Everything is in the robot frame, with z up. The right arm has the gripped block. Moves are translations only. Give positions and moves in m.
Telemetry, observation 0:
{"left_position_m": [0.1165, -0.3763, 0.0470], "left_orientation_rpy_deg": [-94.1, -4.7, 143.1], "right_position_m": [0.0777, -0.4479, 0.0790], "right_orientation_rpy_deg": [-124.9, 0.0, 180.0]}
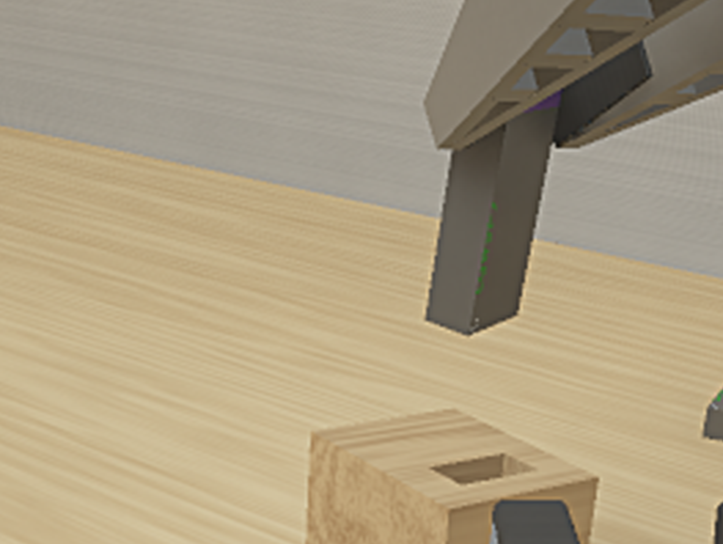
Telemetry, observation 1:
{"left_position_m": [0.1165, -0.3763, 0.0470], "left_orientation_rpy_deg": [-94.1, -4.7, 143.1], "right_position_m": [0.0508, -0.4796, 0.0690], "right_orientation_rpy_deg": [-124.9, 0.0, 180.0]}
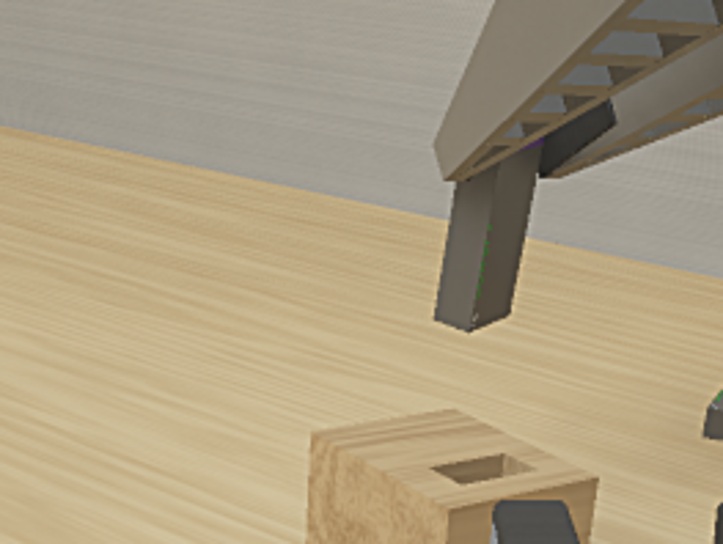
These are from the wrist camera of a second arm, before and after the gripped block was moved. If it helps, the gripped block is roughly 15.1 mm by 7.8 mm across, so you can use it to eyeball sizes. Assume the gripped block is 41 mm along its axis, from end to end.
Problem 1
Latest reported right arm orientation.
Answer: [-124.9, 0.0, 180.0]
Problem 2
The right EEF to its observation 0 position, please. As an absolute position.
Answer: [0.0777, -0.4479, 0.0790]
